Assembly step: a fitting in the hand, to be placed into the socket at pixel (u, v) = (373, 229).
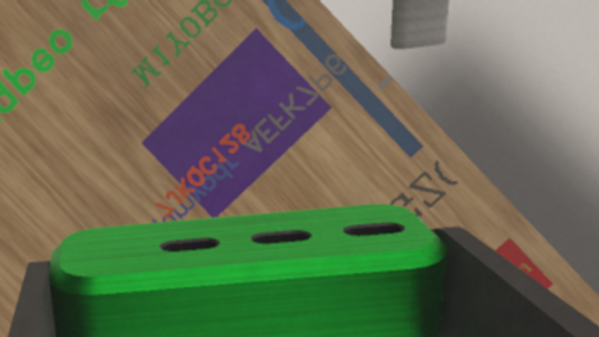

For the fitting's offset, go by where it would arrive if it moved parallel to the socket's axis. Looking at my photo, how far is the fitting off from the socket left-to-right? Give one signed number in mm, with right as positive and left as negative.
+4.6 mm
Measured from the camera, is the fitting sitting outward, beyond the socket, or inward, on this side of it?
Outward
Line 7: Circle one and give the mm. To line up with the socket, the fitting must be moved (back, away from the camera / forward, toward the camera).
Forward, toward the camera, 7.2 mm
